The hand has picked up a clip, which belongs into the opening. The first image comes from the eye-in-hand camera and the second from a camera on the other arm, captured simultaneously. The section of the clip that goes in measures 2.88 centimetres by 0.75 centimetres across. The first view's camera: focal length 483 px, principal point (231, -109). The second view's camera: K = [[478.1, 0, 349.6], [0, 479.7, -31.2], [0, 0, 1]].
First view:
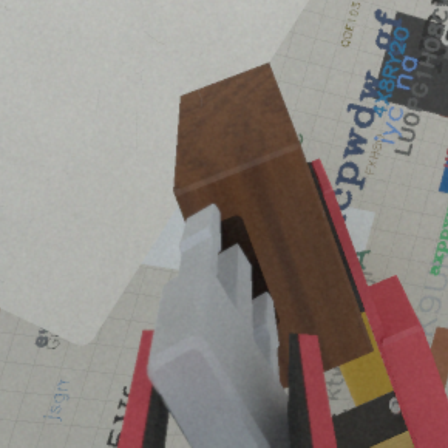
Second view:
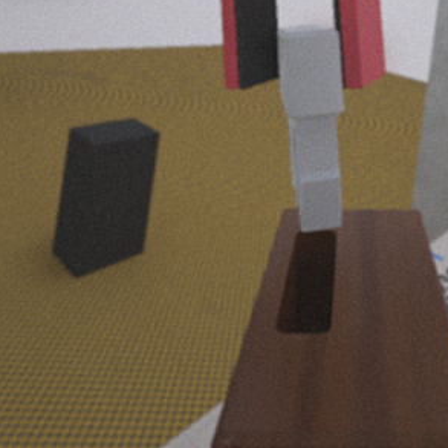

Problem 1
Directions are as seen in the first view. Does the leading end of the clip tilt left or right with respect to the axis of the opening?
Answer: Right

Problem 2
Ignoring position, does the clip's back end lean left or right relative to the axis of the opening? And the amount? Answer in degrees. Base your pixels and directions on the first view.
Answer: 5° left

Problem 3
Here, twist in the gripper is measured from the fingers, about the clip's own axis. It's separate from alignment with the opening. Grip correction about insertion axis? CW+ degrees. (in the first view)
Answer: +32°

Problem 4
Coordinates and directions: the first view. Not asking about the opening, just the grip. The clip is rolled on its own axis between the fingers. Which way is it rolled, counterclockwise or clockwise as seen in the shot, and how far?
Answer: Counterclockwise, 32°

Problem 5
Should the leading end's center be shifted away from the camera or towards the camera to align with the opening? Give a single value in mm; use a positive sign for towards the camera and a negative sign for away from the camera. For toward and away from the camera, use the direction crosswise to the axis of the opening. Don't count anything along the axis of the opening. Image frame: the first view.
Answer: -10.8

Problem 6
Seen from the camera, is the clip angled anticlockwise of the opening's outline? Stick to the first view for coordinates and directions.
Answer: Yes

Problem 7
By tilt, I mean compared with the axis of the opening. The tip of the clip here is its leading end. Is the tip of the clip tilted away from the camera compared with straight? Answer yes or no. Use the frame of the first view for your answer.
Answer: yes

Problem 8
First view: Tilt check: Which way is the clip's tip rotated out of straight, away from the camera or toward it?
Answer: The tip is rotated 2° away from the camera.
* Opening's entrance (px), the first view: (244, 276)
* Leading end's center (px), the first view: (229, 261)
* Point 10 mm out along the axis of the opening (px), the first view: (248, 314)
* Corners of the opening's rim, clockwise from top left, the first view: (206, 226), (240, 213), (281, 324), (247, 338)
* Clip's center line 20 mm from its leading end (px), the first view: (227, 347)
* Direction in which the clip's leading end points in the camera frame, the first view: [0.01, -0.02, 1.00]
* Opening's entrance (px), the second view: (311, 273)
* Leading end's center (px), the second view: (314, 201)
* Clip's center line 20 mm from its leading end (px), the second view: (308, 102)
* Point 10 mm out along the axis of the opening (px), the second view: (311, 217)
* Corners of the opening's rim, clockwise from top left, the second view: (296, 230), (337, 230), (331, 333), (273, 333)
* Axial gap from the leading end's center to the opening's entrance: 7.8 mm
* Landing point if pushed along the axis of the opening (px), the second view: (314, 239)
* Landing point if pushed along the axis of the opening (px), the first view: (227, 234)

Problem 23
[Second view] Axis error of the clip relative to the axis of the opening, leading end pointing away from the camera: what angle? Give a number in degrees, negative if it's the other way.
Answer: -3

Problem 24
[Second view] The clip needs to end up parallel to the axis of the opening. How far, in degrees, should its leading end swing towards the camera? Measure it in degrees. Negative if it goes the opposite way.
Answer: -3
